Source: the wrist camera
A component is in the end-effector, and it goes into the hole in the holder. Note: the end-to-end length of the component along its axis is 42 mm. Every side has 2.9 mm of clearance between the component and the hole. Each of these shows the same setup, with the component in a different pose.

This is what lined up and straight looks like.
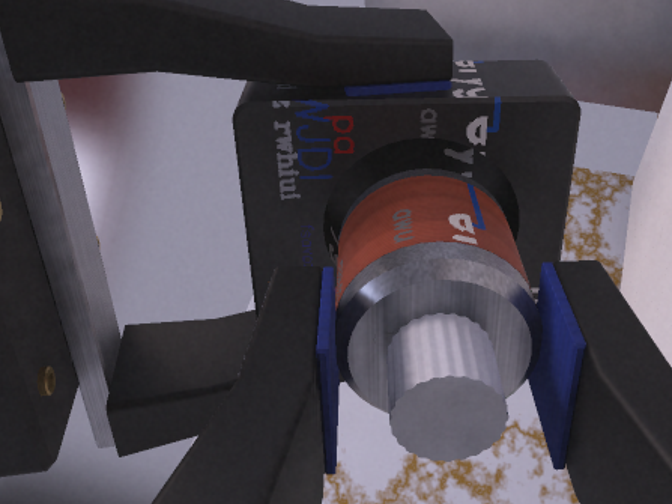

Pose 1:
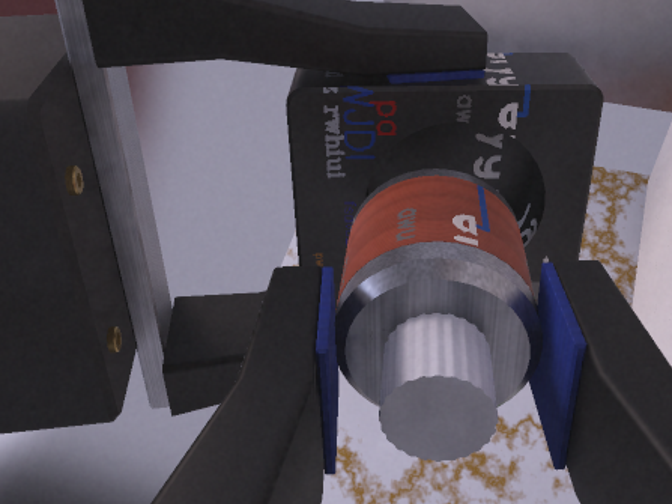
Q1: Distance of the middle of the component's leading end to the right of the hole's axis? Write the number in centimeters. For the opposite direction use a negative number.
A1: -0.5

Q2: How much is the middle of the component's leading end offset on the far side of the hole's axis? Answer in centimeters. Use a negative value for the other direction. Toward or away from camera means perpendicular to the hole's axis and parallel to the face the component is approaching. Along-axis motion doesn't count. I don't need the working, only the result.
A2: -0.3
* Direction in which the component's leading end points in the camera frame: [0.06, -0.50, 0.87]

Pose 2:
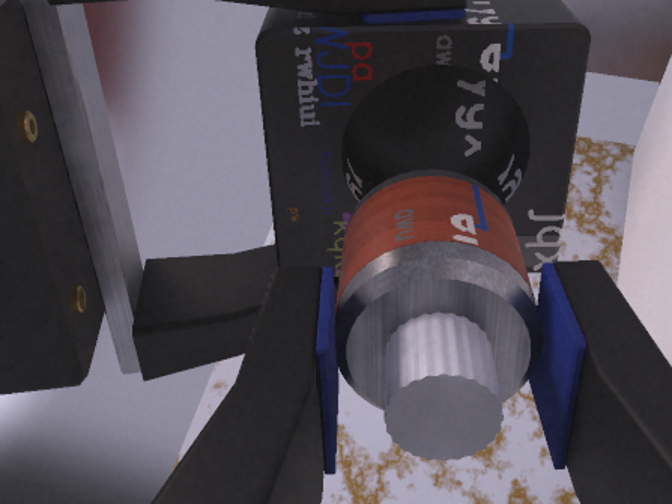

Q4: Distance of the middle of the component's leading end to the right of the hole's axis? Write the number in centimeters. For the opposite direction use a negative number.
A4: -0.4

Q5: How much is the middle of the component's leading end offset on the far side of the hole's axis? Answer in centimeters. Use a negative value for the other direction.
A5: 0.8
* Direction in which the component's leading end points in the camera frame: [0.03, -0.49, 0.87]

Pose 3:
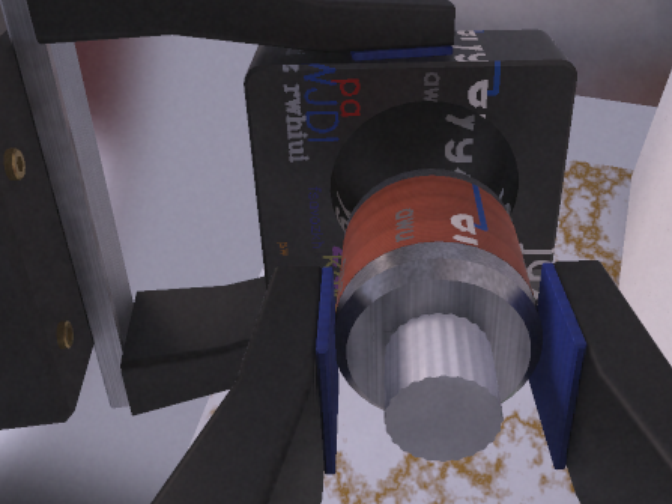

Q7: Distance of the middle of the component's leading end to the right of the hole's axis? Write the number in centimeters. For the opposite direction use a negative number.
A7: -0.1

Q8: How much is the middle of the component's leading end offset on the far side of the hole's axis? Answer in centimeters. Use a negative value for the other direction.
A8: 0.3
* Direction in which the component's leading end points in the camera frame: [0.03, -0.50, 0.87]

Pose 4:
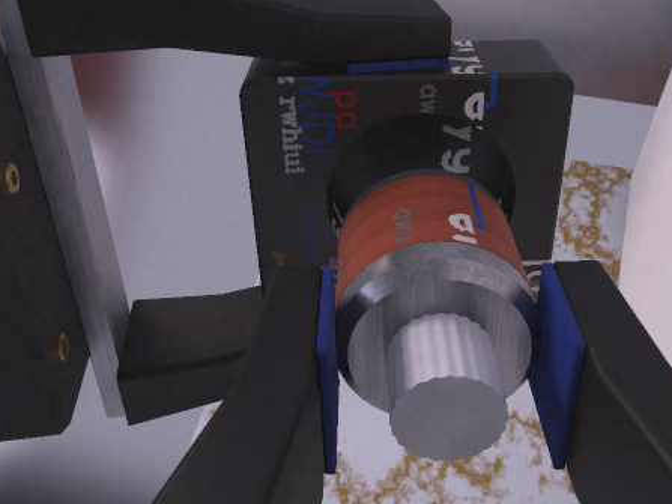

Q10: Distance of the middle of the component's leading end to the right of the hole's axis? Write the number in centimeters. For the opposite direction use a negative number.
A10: -0.1

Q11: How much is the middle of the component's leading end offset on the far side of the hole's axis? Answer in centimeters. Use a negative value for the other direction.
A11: 0.2
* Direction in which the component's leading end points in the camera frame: [-0.01, -0.50, 0.87]

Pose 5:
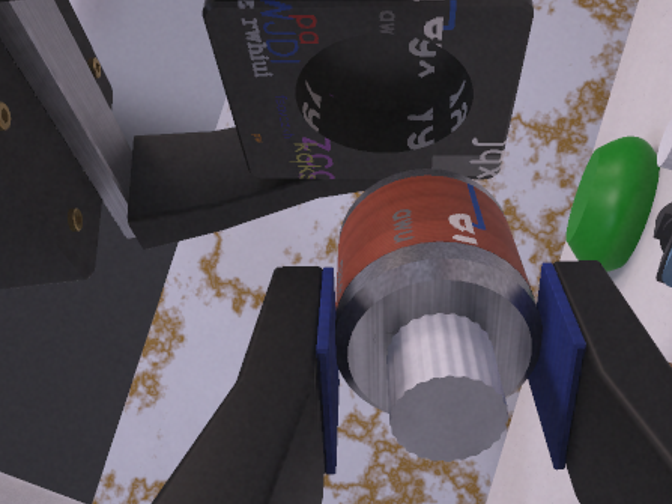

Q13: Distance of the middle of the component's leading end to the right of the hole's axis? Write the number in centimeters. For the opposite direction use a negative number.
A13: 0.7

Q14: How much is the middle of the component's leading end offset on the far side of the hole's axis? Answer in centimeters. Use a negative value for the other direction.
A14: 0.0
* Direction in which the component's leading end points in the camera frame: [-0.01, -0.50, 0.87]

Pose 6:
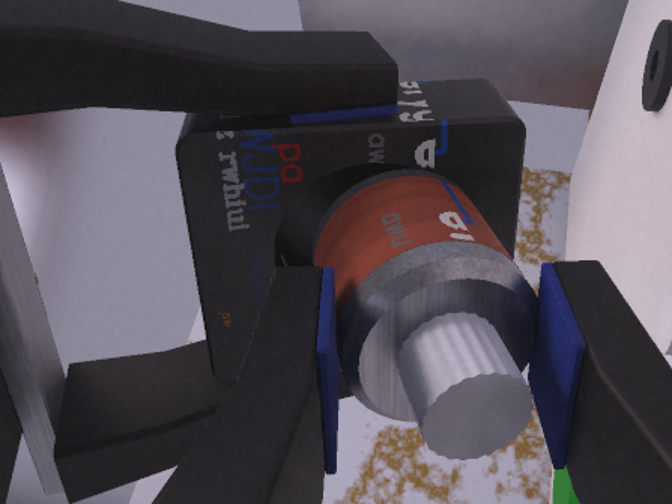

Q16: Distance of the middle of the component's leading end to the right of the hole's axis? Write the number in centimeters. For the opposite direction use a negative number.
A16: 0.4

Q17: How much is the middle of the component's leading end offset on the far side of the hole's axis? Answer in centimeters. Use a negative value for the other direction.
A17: -0.3
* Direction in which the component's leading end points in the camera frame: [-0.22, -0.49, 0.84]

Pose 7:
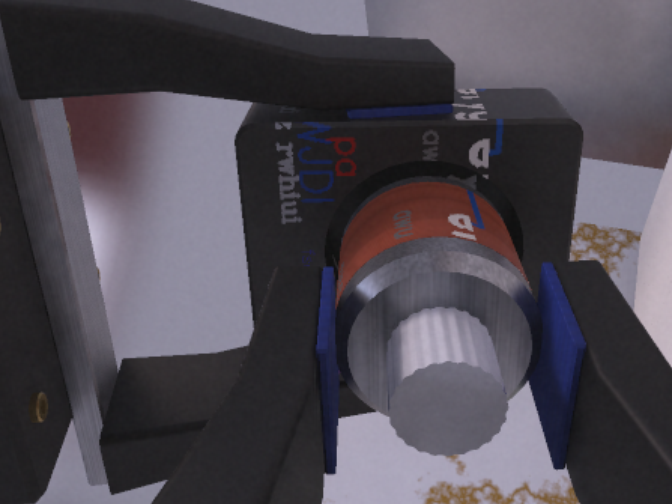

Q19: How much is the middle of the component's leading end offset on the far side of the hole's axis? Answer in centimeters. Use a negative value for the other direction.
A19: -0.1
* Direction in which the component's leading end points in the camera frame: [0.00, -0.42, 0.91]
